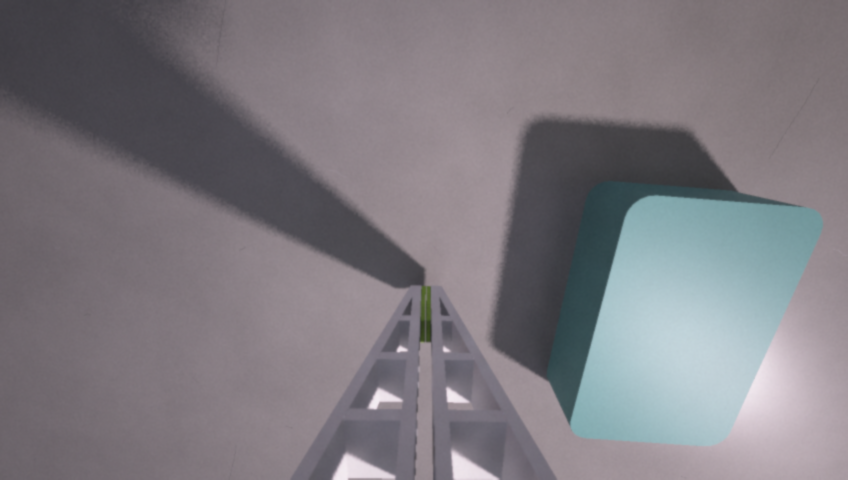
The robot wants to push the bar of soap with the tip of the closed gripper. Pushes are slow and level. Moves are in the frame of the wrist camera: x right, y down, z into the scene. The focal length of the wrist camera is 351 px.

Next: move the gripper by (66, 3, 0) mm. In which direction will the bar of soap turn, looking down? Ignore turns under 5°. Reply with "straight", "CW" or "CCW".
straight

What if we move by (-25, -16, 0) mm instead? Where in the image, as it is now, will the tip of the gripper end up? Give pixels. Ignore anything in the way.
(357, 250)

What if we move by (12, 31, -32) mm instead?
(469, 427)

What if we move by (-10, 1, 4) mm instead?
(398, 296)

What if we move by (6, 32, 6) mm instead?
(442, 376)
